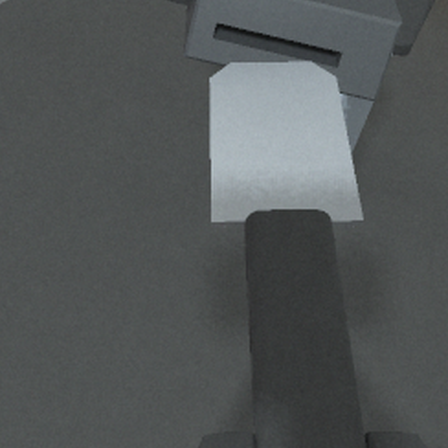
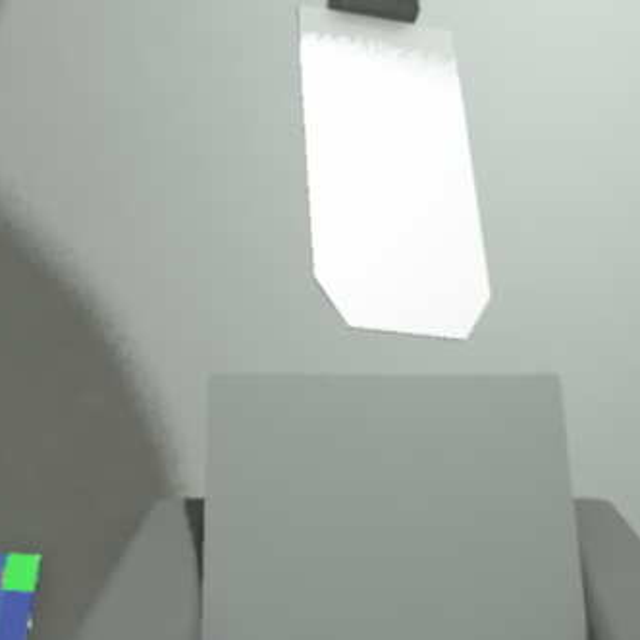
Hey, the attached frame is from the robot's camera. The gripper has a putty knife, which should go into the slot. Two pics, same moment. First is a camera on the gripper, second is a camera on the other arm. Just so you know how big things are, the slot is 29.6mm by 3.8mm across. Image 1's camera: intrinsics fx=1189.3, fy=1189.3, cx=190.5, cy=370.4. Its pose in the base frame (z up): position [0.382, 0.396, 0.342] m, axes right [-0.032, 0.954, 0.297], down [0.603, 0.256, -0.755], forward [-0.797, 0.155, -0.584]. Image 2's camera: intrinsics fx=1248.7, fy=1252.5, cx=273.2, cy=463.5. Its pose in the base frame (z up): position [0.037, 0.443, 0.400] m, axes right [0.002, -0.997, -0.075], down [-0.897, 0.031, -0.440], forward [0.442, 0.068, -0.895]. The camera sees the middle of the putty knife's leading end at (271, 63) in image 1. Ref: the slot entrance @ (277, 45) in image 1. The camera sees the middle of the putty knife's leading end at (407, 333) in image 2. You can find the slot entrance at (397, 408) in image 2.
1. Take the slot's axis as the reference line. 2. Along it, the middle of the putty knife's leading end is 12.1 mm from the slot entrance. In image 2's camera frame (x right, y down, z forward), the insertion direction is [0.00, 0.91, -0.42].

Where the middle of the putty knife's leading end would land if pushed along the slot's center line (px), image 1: (269, 43)
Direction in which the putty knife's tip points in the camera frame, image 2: [0.04, 0.88, -0.48]
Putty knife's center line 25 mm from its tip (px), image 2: (393, 199)

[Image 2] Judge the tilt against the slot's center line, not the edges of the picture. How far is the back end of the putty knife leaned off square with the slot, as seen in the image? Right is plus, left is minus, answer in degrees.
-2°

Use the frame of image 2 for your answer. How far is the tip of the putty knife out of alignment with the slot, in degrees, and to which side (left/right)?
2 degrees, right
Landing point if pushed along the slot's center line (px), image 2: (411, 408)
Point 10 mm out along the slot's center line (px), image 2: (394, 346)

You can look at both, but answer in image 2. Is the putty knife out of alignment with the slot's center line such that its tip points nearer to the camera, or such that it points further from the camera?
Nearer

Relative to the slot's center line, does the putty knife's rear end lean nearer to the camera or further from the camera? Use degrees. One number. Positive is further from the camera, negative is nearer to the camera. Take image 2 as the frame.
4
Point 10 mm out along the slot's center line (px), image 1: (279, 61)

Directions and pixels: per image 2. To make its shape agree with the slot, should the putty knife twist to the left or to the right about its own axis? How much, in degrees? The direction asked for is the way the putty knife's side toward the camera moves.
Left, 14 deg

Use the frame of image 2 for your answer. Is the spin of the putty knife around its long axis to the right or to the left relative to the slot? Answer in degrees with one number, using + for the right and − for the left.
14
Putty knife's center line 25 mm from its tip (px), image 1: (276, 118)
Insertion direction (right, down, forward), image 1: [0.02, -0.58, 0.81]

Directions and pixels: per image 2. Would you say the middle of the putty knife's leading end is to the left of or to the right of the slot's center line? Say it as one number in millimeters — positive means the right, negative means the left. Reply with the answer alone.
1.9

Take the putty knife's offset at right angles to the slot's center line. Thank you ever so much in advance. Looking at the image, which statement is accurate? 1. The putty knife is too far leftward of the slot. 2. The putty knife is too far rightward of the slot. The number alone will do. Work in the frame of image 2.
2

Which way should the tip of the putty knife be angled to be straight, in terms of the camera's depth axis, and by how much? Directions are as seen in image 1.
Away from the camera, 5°

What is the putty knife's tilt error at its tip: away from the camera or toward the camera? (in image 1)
The tip is off by 5° toward the camera.
